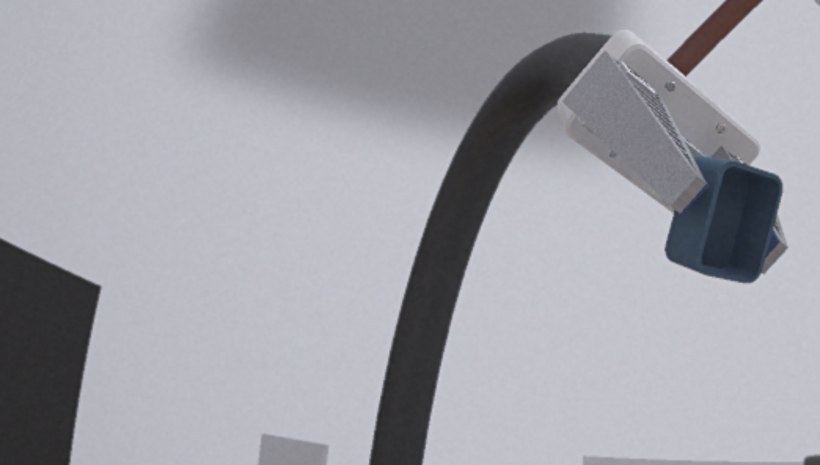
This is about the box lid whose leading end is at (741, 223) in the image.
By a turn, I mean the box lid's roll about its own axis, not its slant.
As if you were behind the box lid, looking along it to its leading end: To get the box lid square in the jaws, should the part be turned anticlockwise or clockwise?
Anticlockwise

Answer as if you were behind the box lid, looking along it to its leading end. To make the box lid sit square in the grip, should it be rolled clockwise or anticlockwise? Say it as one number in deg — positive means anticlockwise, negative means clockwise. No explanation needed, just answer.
19

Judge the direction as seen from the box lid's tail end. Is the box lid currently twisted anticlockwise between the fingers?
No

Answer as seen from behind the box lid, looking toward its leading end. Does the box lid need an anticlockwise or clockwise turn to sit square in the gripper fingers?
Anticlockwise
